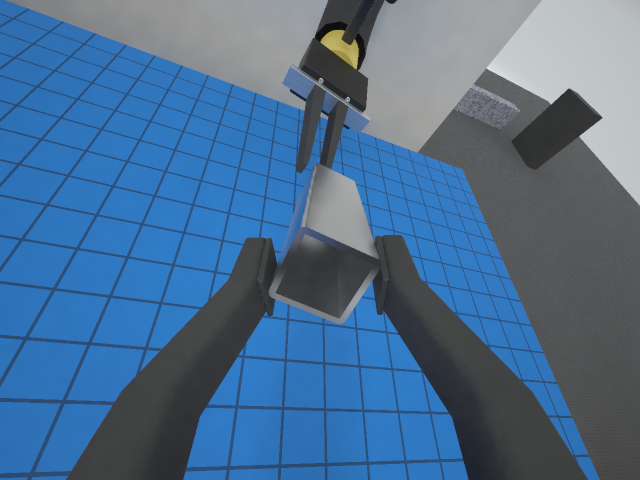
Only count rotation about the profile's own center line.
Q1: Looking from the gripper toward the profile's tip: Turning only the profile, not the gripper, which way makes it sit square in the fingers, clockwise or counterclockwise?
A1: Counterclockwise
